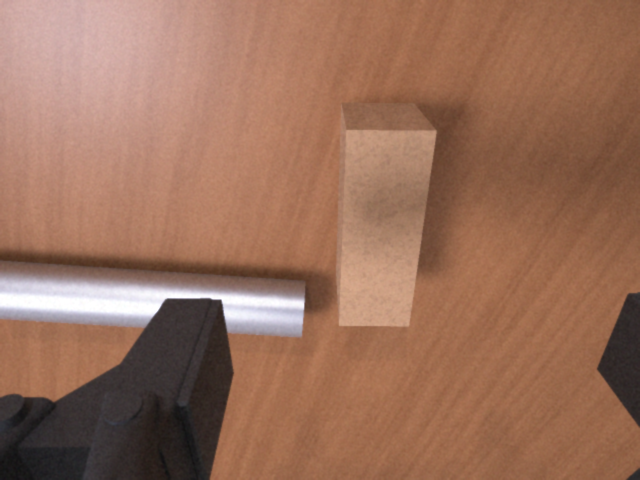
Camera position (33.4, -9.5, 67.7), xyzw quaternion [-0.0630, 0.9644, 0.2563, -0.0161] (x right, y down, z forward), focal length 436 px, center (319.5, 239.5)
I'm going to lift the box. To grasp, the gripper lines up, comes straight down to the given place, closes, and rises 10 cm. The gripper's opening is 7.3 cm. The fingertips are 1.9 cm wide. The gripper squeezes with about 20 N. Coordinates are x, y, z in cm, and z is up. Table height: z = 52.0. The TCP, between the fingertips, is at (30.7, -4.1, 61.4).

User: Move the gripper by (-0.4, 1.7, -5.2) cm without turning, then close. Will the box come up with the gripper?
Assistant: No

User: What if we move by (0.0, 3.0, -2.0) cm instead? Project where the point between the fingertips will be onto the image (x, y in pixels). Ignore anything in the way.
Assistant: (376, 366)

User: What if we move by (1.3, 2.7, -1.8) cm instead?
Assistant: (329, 362)

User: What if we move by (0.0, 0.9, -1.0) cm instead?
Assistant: (400, 337)
